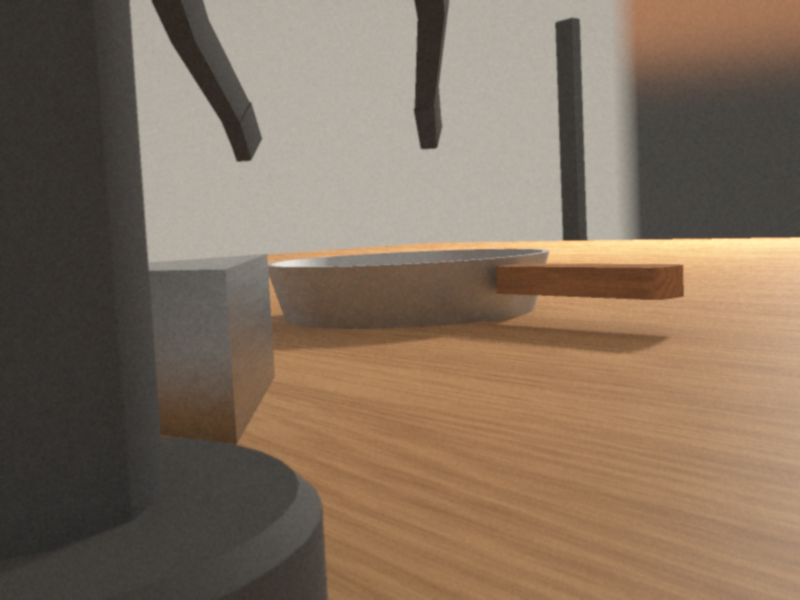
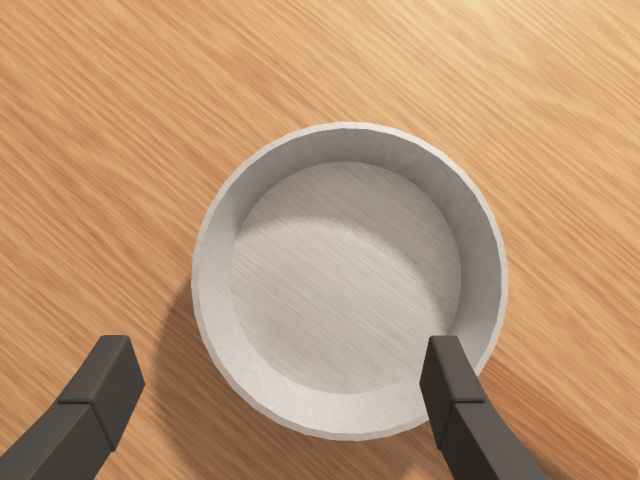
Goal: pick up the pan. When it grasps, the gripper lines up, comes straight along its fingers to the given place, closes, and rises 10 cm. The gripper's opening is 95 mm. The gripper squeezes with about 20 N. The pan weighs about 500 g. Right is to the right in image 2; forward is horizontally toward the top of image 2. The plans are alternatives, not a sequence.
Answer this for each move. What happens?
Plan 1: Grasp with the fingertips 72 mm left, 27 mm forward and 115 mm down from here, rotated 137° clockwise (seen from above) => A finger hits the table on the way in.
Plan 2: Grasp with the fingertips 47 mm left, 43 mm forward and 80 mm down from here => It swings in the fingers, since they grip too far from its center of mass.
